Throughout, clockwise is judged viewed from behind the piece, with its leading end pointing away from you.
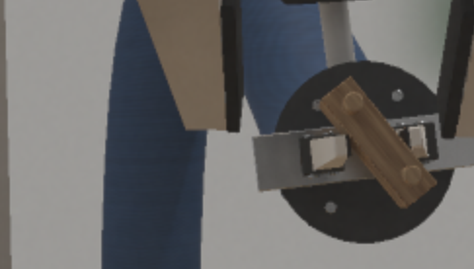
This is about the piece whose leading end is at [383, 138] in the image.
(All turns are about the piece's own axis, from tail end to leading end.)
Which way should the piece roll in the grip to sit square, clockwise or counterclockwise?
Counterclockwise
